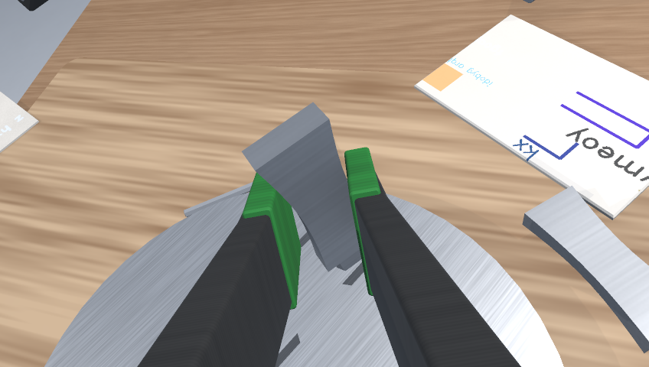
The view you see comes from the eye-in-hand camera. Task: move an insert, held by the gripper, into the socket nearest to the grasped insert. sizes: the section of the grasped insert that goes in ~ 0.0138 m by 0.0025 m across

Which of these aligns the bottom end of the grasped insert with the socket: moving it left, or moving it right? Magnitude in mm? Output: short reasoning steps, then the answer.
Leading end at (357, 257), socket at (359, 270)
Gap along the axis ≈ 10.8 mm
Pushed straight in, it lands at (362, 273)
Its miss has a component of 1.7 px right
Scale that way ≈ 3.08 px/mm
Offset = 1.7 / 3.08 = 0.6 mm
Final answer: Left, 0.6 mm
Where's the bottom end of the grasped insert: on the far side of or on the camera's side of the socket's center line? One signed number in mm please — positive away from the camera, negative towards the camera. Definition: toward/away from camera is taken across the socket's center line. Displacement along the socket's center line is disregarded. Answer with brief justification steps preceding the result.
Leading end at (357, 257), socket at (359, 270)
Gap along the axis ≈ 10.8 mm
Pushed straight in, it lands at (362, 273)
Its miss has a component of 3.7 px towards the camera
Scale that way ≈ 2.79 px/mm
Offset = 3.7 / 2.79 = 1.3 mm
Final answer: -1.3
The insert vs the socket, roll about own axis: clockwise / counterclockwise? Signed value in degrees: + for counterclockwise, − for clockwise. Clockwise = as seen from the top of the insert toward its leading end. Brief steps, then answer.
Across its leading end, its midline runs from (341, 269) to (373, 246)
Matched to the socket, that would run from (344, 273) to (370, 242)
So it's rolled about 15° clockwise
Final answer: -15
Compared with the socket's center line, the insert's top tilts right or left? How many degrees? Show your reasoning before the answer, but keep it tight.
Leading end at (357, 257)
50 mm back along its center line: (301, 163)
If it were straight, that would be at (325, 158)
The difference has a component of 24.6 px left
At about 4.29 px/mm, that's 24.6 / 4.29 = 5.7 mm
Its top leans asin(5.7 / 50) = 7° that way, so its leading end points right
Final answer: Left, 7°
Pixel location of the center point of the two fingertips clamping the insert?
(321, 201)
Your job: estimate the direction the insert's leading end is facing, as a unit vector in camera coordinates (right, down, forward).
[0.31, 0.56, 0.77]
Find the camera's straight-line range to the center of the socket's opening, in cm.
17.3 cm
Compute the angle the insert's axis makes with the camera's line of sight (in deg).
30°
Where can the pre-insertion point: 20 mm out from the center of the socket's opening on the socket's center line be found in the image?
(349, 240)
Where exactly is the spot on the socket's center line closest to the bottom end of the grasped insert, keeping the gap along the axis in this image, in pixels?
(354, 254)
